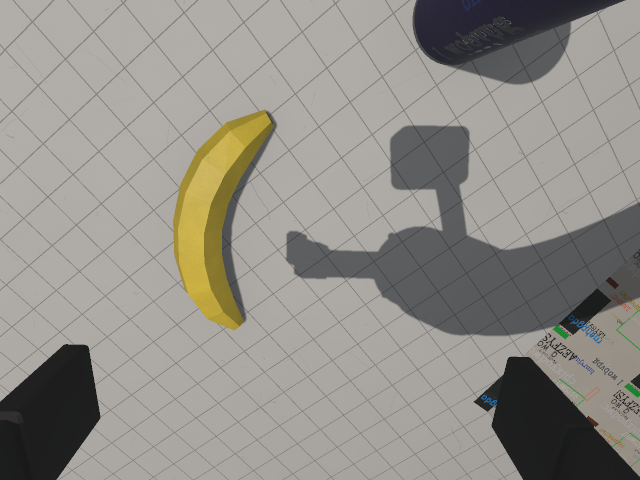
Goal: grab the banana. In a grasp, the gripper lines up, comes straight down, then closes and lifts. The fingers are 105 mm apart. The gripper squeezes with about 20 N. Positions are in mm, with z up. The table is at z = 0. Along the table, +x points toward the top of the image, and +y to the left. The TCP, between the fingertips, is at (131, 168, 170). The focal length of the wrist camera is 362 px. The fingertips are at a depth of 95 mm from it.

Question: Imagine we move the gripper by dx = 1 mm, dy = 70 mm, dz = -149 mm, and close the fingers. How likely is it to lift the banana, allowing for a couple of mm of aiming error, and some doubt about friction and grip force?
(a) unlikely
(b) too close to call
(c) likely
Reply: b
